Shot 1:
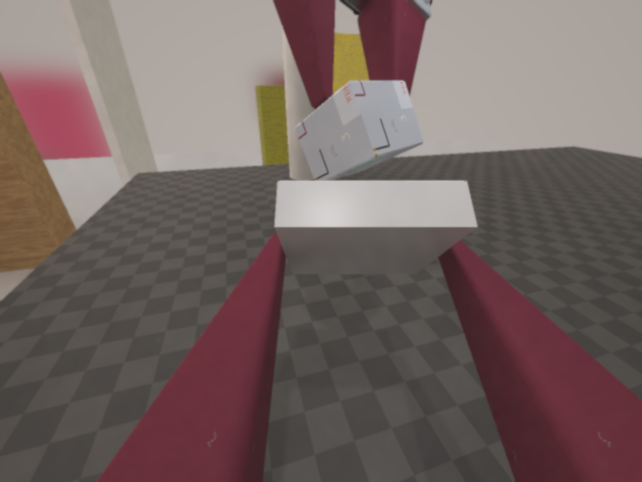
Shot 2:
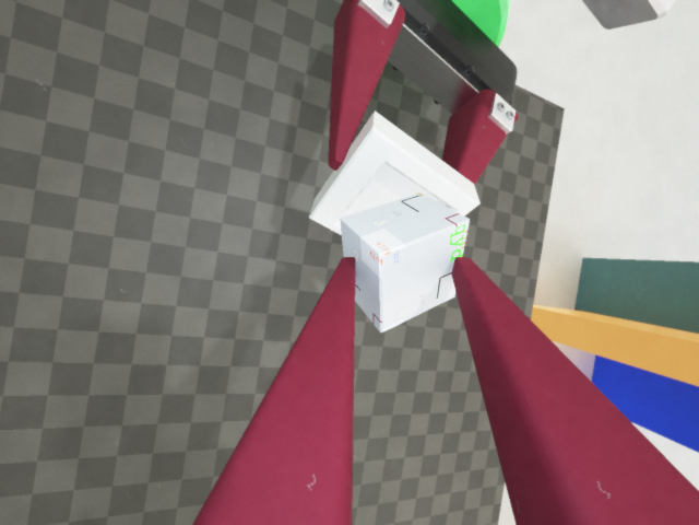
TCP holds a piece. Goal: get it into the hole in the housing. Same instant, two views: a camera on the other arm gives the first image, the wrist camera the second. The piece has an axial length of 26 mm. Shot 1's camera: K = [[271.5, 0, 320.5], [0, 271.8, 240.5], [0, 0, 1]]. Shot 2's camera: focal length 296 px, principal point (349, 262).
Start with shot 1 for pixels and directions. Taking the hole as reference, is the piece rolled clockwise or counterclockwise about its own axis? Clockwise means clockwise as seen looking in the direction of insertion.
Counterclockwise
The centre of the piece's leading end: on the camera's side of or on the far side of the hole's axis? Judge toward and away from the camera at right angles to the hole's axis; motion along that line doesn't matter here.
Camera's side
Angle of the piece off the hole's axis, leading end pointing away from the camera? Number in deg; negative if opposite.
+32
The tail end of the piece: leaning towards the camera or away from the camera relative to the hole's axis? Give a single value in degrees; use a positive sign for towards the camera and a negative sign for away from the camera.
+32
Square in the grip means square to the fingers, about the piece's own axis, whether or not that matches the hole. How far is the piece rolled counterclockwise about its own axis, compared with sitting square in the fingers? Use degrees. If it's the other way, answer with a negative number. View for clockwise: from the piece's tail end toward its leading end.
+4
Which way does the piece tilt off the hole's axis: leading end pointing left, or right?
Right
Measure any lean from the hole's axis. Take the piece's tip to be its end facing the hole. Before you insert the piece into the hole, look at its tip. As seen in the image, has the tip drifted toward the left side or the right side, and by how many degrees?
The right side, 16 degrees
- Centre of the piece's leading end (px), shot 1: (368, 165)
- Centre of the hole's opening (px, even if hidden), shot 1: (352, 219)
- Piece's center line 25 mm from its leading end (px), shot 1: (348, 106)
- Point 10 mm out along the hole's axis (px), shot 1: (351, 197)
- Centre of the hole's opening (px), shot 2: (392, 217)
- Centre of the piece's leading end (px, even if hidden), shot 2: (381, 243)
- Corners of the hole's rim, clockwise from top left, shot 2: (385, 166), (451, 210), (398, 256), (338, 223)
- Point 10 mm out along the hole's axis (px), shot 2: (392, 231)
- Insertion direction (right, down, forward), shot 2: [0.10, -0.74, 0.67]
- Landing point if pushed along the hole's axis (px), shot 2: (382, 205)
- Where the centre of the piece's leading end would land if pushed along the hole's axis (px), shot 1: (372, 216)
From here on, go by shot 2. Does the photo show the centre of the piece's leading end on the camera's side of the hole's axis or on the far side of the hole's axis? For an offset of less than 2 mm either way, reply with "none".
Camera's side
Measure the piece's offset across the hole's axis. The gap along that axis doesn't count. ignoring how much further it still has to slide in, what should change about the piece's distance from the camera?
make it farther
